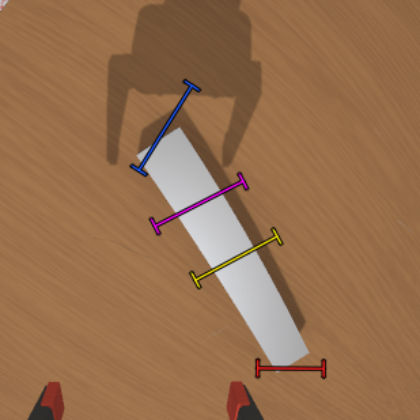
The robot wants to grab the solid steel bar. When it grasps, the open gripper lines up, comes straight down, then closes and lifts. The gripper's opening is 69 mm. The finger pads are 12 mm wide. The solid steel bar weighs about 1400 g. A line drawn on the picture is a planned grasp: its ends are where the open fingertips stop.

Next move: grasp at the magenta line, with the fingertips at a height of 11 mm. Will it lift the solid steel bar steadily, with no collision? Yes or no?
No
